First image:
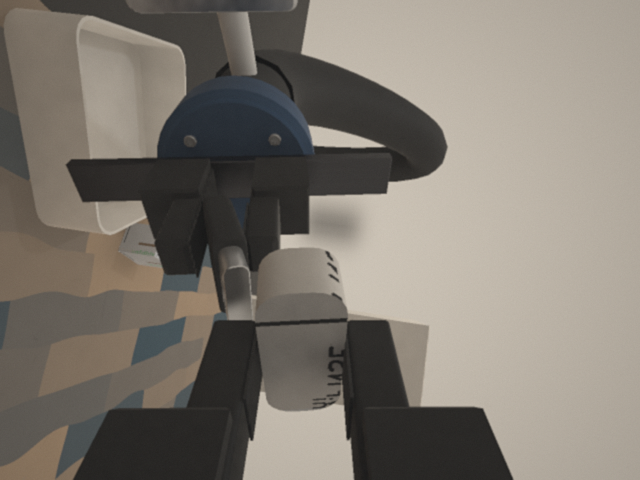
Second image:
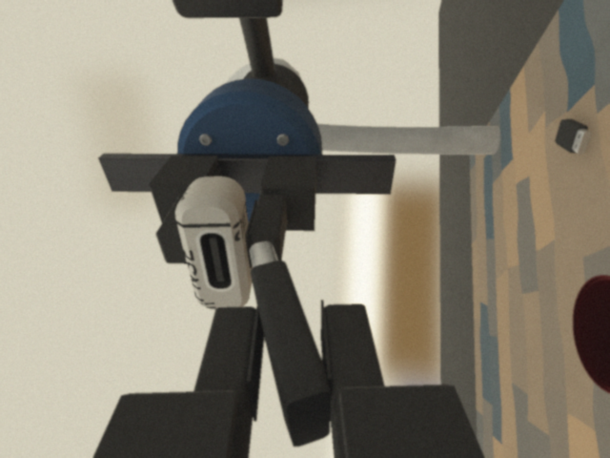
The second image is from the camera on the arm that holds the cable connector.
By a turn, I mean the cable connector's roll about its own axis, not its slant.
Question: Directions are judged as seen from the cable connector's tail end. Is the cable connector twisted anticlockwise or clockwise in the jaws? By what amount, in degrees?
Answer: Anticlockwise, 2°
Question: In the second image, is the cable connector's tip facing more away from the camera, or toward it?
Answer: Away
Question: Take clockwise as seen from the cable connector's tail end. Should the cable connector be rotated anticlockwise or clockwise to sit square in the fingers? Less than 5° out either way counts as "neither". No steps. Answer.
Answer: neither
